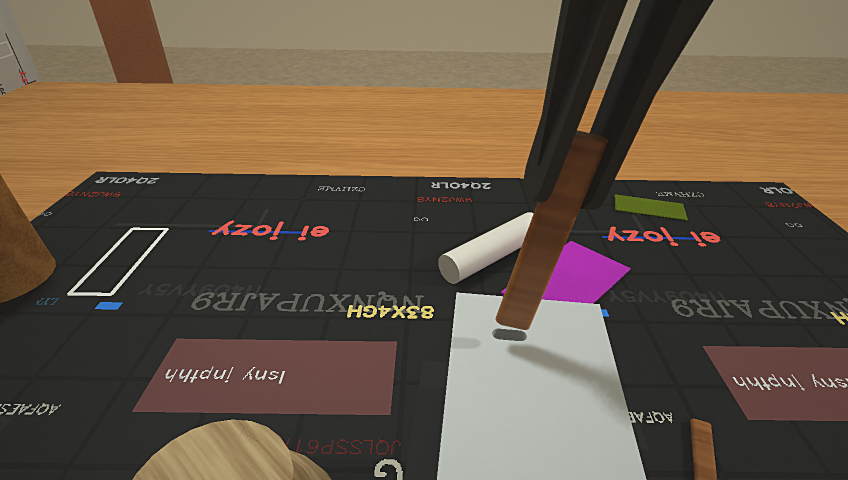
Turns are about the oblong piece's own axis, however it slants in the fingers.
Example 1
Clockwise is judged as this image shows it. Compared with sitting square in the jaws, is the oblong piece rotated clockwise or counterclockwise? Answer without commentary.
Clockwise
